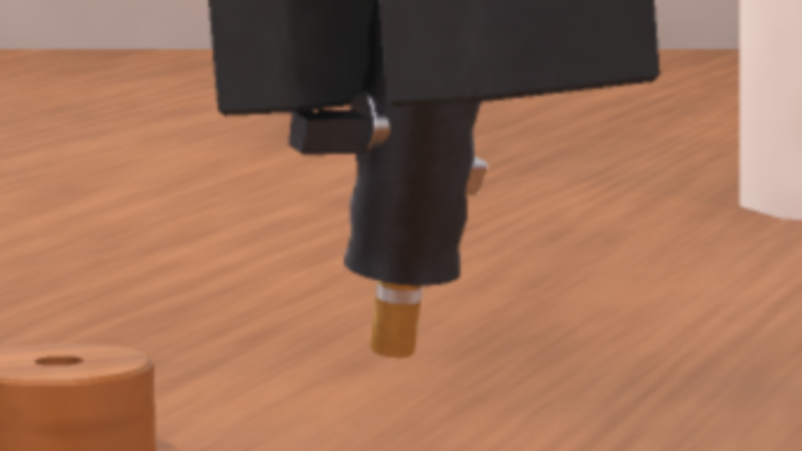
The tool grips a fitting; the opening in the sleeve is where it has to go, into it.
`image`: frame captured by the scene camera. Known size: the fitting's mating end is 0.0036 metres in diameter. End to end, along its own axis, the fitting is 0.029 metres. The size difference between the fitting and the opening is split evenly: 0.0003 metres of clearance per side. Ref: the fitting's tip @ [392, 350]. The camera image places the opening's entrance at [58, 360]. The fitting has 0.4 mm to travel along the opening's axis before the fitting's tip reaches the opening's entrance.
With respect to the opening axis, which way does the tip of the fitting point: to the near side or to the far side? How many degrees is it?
far side, 8.1 degrees
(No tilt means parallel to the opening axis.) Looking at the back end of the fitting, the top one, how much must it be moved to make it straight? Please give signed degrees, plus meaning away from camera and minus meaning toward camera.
+8.1°
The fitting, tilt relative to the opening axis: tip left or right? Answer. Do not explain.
left
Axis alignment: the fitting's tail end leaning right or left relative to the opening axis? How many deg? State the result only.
right, 6.1 degrees
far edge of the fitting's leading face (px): [391, 343]
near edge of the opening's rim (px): [57, 366]
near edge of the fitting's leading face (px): [393, 358]
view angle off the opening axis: 78.2 degrees
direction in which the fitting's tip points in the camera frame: [-0.04, 0.95, 0.30]
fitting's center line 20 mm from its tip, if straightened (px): [389, 103]
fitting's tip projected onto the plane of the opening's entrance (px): [392, 356]
